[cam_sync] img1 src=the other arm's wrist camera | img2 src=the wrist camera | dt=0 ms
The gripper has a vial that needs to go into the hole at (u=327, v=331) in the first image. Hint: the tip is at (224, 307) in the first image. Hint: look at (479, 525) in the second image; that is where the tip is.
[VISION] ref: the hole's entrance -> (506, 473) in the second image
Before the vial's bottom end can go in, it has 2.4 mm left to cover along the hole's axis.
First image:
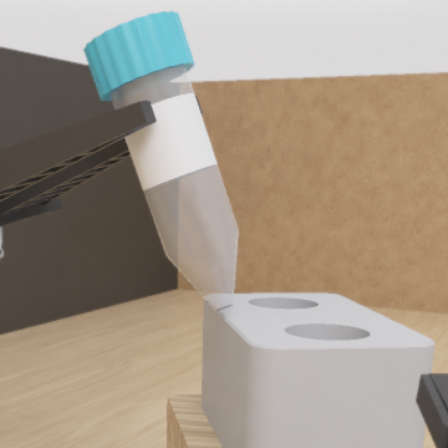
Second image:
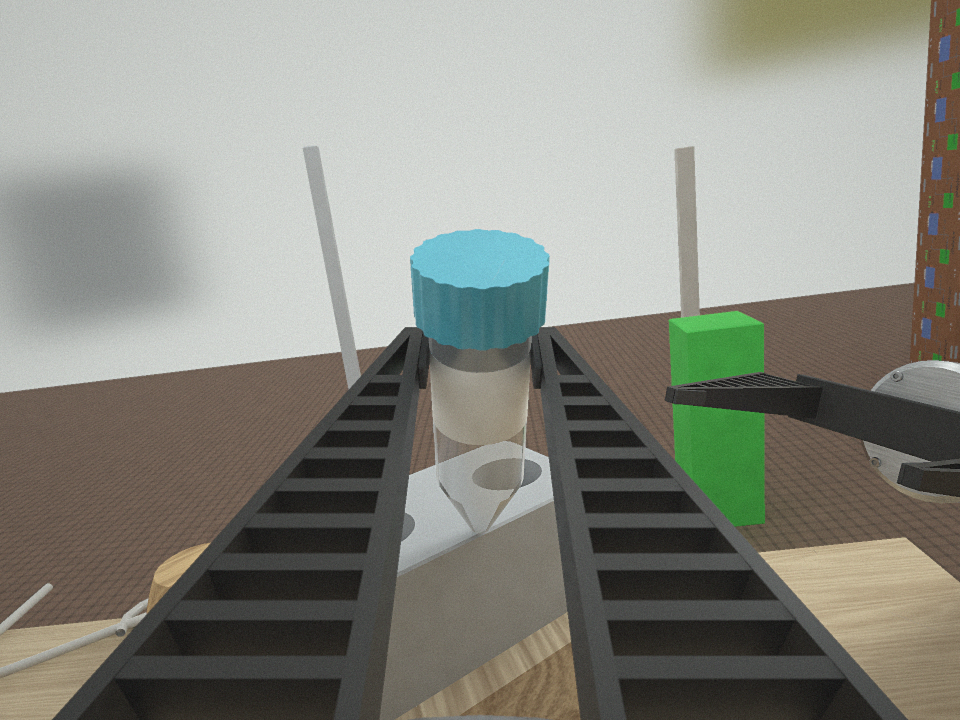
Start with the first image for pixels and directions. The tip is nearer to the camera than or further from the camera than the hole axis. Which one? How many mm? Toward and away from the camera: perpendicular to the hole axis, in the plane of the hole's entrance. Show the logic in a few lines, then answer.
The first image: tip at (224, 307), hole at (327, 331)
The second image: tip at (479, 525), hole at (506, 473)
Let g be the gap along the axis, d the offset away from the first image's camera, and s the offset to the right in the first image
s ≈ -32.5 mm
In the first image it looks 6.1 mm out along the axis: 0.98 g + 0.19 d + 0.01 s = 6.1
In the second image it looks -9.9 mm across the axis (right is positive): -0.94 d - 0.34 s = -9.9
Solving: g = 2.2 mm, d = 22.3 mm
So: further, 22.3 mm

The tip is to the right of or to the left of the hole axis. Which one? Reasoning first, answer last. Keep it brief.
Tip at (224, 307), hole at (327, 331)
Gap along the axis ≈ 2.4 mm
Pushed straight in, it lands at (224, 314)
Its miss has a component of 103.5 px to the left
Scale that way ≈ 3.19 px/mm
Offset = 103.5 / 3.19 = 32.4 mm
So: left
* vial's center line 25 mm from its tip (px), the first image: (199, 234)
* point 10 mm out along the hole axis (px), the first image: (329, 298)
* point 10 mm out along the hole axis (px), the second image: (503, 447)
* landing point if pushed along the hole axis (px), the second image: (480, 532)

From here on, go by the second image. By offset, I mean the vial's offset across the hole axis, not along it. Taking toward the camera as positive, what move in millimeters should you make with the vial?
-37.8 mm

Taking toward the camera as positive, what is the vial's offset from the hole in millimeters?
37.8 mm

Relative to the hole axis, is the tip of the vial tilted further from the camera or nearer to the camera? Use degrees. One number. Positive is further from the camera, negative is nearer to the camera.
20

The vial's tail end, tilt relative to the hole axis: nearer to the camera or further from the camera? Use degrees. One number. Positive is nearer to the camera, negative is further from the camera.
20
